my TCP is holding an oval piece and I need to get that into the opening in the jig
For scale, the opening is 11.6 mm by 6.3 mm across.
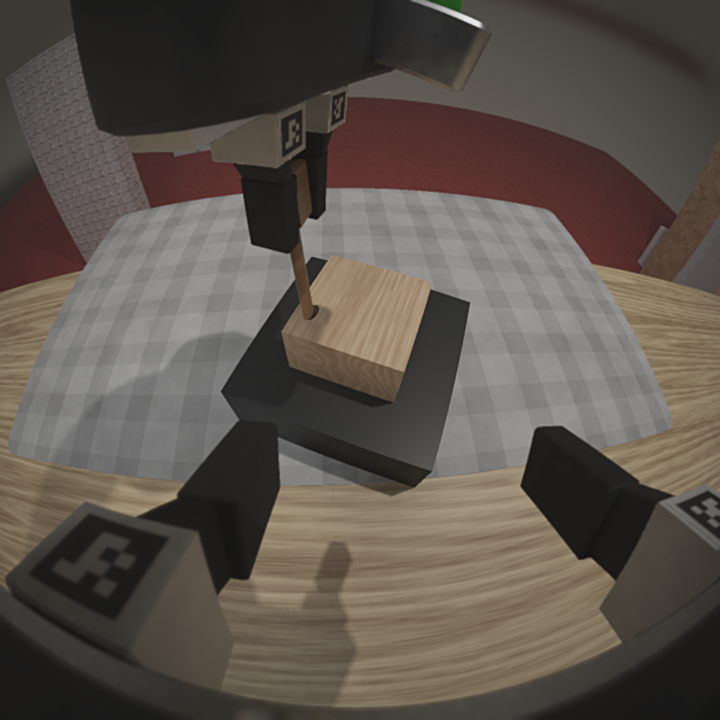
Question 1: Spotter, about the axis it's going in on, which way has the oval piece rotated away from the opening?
Counterclockwise
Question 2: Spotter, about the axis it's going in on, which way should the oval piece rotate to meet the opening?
Clockwise
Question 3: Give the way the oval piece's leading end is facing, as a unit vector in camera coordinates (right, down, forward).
[0.03, 0.58, 0.82]
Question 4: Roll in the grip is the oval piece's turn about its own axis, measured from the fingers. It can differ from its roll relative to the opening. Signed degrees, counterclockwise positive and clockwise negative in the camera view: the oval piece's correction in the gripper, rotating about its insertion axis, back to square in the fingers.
-9°
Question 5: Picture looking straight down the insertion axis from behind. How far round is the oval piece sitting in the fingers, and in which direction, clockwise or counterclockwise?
9° counterclockwise
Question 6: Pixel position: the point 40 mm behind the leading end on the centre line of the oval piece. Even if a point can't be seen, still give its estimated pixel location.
(296, 252)
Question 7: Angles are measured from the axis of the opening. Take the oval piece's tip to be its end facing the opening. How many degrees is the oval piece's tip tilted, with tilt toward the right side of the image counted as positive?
4°
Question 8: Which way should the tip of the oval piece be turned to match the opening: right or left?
Left
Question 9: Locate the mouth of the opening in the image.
(312, 312)
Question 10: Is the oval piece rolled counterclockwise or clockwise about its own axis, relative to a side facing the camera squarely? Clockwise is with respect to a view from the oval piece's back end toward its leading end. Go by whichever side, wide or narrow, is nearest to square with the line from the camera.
Clockwise
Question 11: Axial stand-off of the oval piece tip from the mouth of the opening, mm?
3 mm
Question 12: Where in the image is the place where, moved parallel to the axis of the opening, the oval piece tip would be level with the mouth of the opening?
(308, 317)
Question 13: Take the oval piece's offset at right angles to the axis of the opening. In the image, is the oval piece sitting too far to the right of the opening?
No
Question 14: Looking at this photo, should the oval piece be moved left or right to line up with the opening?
It should be moved right.
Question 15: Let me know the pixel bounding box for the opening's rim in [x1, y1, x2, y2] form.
[305, 304, 319, 320]
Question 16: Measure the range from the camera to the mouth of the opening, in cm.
17.8 cm
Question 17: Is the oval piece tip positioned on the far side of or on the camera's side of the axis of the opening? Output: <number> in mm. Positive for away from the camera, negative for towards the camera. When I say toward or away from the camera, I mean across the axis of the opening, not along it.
-3
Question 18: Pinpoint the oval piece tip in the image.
(308, 313)
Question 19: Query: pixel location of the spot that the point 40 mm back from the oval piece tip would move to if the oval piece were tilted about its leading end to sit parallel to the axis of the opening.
(302, 254)
